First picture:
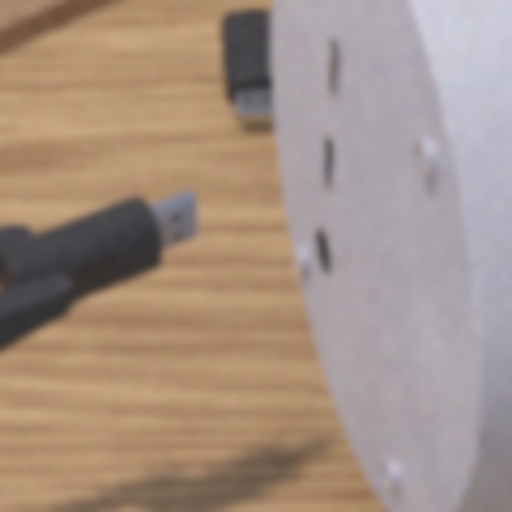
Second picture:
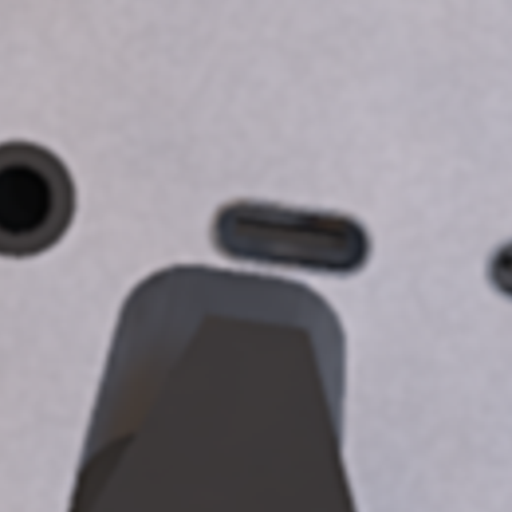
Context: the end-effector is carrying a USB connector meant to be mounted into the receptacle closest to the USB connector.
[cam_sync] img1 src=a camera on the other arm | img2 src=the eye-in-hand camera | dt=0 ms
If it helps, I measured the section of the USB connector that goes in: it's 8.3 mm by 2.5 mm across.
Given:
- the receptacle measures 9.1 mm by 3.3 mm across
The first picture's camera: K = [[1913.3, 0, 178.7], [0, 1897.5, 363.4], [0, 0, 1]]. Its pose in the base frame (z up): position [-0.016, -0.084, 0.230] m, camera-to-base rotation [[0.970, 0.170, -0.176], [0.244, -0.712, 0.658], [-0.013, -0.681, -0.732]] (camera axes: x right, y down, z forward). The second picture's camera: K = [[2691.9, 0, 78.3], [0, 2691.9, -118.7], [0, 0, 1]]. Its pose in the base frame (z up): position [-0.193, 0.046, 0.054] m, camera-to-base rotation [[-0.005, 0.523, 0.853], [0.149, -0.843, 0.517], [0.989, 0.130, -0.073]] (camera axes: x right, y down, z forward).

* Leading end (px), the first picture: (193, 213)
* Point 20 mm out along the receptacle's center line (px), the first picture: (186, 189)
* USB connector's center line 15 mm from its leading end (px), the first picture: (95, 252)
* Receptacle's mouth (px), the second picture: (291, 237)

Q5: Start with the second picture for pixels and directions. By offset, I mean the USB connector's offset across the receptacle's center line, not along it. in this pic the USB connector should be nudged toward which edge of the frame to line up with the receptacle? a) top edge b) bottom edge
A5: a

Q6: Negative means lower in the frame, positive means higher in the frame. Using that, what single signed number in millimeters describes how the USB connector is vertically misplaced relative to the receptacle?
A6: -1.6 mm
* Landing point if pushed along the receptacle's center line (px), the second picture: (240, 264)

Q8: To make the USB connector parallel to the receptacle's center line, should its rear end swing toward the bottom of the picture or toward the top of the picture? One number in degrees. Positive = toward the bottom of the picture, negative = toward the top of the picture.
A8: -15
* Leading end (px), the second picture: (238, 292)
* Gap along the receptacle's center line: 19.5 mm
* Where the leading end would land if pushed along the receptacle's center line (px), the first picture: (332, 189)
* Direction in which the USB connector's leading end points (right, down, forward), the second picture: [0.11, -0.20, 0.97]
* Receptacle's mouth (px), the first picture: (328, 164)
